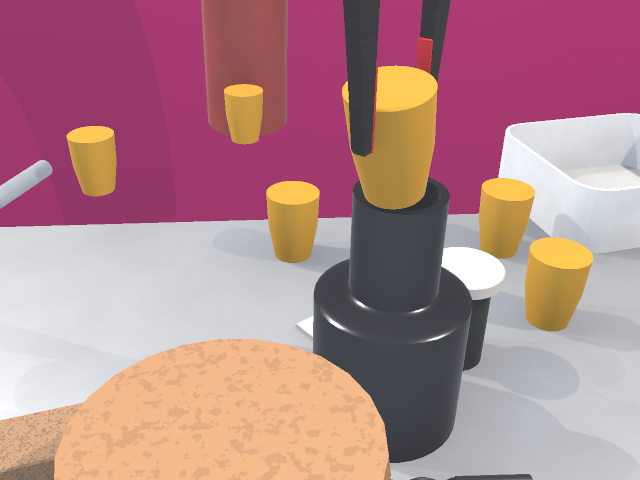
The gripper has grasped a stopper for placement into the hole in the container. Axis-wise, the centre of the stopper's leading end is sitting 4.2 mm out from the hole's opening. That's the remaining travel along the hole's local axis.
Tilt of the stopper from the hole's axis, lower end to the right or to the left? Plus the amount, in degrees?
right, 6°
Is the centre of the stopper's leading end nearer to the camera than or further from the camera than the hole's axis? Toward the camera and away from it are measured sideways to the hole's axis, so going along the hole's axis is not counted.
nearer
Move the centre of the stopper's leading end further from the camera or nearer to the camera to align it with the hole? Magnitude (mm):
further, 7.8 mm
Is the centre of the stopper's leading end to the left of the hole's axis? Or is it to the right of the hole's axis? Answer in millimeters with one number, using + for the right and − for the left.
-2.5
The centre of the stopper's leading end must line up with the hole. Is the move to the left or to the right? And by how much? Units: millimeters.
right, 2.5 mm
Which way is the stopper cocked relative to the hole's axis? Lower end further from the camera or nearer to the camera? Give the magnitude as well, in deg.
further, 10°
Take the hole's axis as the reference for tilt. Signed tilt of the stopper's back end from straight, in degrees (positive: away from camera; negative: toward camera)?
-10°
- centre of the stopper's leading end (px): (394,190)
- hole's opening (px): (401,192)
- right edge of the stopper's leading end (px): (425,190)
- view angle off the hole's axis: 64°
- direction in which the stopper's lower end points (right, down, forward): [0.11, 0.76, 0.64]
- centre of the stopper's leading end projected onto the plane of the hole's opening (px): (393,201)
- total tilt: 12°
